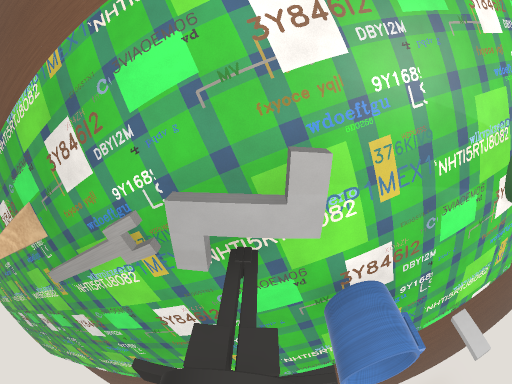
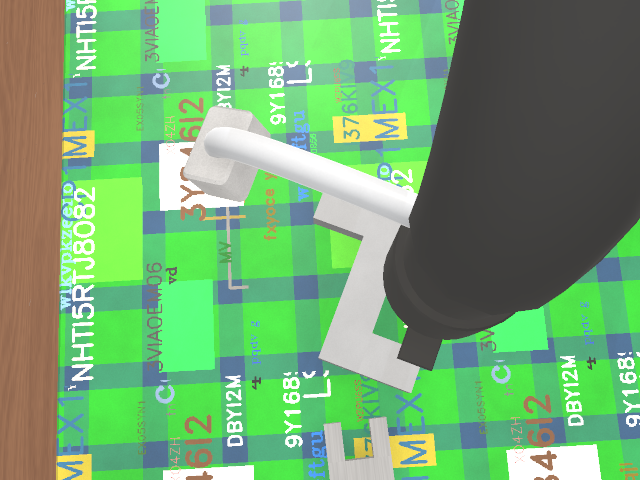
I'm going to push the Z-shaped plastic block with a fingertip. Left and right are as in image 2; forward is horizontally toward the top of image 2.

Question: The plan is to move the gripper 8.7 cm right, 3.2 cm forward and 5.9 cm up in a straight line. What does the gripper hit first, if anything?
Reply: Nothing
